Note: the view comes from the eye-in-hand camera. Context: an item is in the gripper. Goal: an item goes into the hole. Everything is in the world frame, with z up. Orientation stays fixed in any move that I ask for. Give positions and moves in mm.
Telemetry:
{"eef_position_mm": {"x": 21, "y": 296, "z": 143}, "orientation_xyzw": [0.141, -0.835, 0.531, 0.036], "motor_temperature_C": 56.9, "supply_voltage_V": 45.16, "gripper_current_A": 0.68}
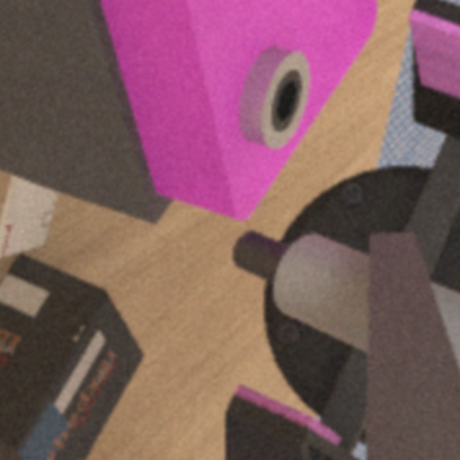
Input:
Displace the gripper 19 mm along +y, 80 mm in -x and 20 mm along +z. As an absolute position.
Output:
{"x": -59, "y": 315, "z": 163}
